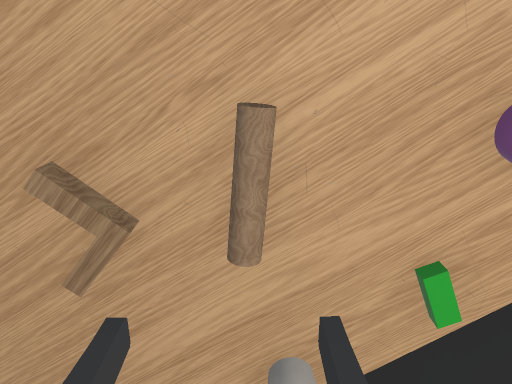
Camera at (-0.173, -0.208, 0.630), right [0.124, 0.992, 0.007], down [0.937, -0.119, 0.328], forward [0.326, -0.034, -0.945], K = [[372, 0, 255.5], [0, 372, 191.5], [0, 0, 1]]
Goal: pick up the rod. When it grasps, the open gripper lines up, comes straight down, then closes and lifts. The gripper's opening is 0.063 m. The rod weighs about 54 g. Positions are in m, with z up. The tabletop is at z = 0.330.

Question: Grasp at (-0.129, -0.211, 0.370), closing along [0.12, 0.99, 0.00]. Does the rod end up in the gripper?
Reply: No.

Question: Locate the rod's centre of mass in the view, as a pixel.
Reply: (250, 186)
